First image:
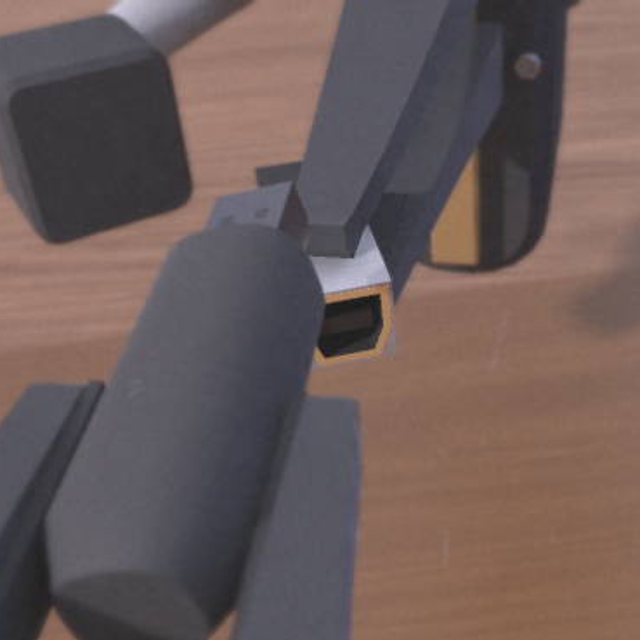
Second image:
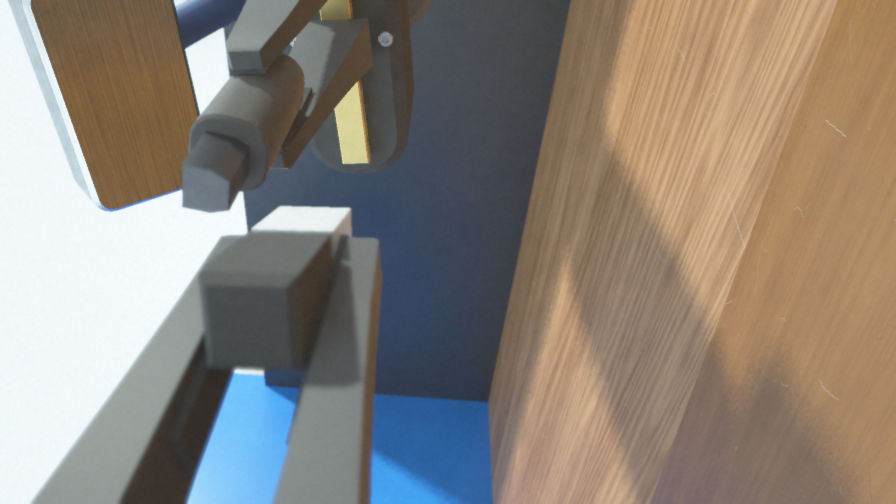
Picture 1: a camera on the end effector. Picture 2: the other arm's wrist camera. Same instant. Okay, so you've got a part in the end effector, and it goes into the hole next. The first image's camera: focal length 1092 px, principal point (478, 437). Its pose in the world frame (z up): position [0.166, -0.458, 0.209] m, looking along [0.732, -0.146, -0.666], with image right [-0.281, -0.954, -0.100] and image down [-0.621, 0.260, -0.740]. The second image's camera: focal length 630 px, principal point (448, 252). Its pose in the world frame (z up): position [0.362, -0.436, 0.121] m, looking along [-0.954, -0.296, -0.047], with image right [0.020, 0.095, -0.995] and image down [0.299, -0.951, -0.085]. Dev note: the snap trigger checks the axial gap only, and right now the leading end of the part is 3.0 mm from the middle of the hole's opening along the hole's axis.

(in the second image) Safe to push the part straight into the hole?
No. Tilt the part's tail end 19 degrees down in the image, pivoting on its tip. Roll it 13 degrees clockwise, as seen from its tail end. Move the part 17.5 mm right and 7.2 mm down in the image. Then slide it straight in.
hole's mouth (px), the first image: (346, 327)
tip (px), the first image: (268, 219)
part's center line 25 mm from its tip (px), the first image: (216, 372)
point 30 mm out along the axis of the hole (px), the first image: (410, 511)
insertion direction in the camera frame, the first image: [-0.29, -0.66, 0.70]
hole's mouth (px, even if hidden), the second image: (317, 243)
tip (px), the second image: (205, 191)
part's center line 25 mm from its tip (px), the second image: (247, 123)
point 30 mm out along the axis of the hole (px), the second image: (352, 200)
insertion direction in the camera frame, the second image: [-0.03, 0.29, -0.96]
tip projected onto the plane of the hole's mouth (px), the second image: (197, 195)
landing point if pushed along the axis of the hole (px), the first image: (264, 204)
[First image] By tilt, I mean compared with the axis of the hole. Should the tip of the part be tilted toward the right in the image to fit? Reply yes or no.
no
